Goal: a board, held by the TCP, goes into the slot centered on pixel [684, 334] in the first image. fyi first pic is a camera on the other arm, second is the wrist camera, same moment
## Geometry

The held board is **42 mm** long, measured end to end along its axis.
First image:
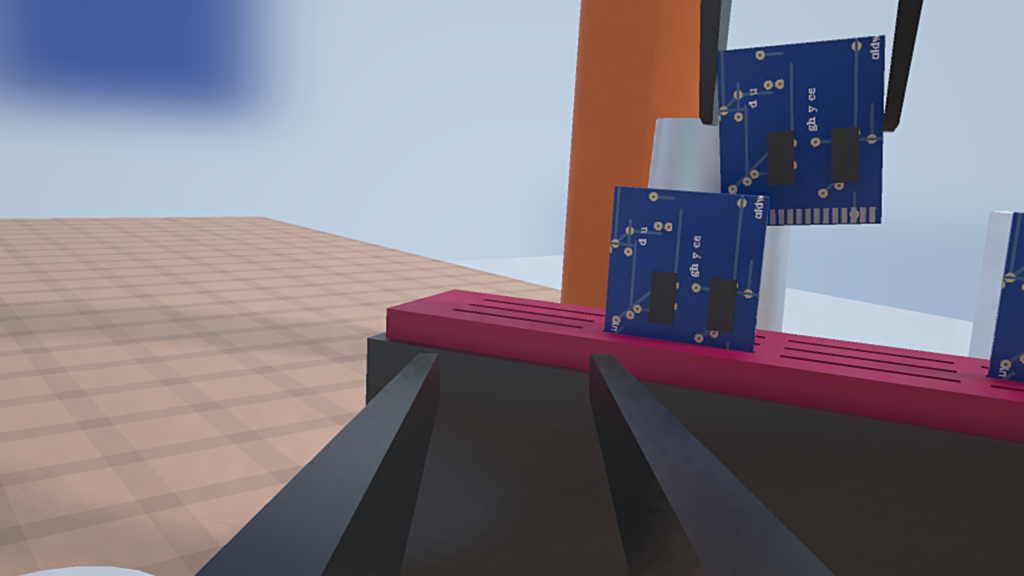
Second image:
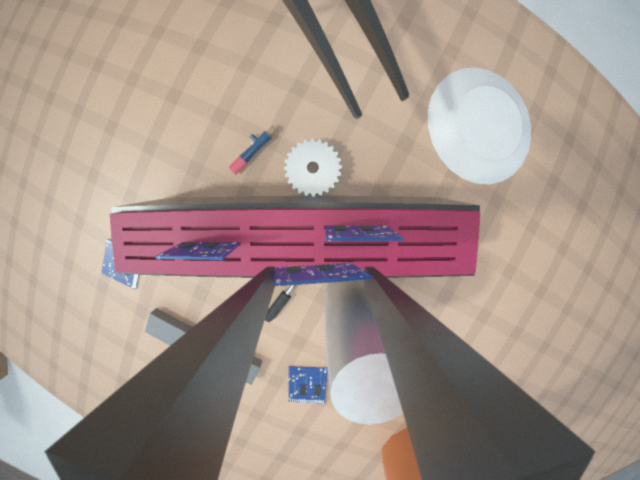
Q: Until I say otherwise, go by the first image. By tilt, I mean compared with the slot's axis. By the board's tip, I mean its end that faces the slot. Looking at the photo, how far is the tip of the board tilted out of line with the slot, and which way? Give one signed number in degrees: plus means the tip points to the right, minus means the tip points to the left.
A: 7°
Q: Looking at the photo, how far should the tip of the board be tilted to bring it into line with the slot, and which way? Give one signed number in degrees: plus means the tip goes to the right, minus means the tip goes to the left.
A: -7°
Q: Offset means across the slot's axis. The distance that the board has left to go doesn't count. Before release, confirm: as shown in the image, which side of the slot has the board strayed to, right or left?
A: Right
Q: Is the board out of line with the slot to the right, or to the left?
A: right
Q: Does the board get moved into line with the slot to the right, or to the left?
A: left
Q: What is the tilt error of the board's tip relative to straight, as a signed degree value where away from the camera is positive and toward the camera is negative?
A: +6°
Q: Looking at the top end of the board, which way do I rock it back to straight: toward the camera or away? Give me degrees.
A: Away from the camera, 6°
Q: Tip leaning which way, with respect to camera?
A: Away from the camera.
